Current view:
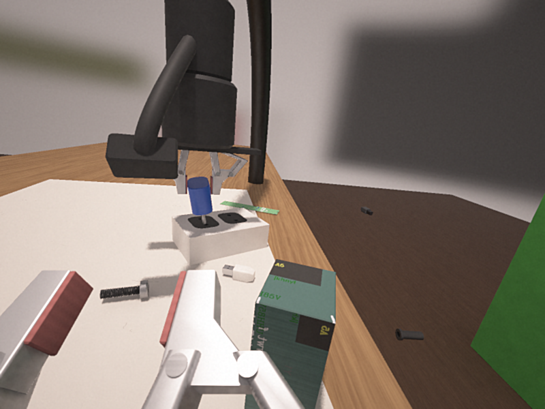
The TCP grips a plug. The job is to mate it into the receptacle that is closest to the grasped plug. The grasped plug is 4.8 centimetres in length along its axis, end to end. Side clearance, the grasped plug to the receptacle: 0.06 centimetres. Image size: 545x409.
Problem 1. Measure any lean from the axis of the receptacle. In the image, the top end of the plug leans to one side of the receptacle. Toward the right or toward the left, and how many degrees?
Toward the left, 8°
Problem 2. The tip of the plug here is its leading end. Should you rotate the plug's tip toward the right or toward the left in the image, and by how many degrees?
Toward the left, 8°
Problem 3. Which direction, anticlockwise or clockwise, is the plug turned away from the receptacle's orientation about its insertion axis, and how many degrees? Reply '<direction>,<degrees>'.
clockwise,17
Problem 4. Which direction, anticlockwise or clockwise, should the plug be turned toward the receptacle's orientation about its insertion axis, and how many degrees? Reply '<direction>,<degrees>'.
anticlockwise,17
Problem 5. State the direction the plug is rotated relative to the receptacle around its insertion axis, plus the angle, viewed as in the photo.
clockwise, 17°
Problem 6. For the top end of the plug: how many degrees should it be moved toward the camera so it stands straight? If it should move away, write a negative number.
-9°
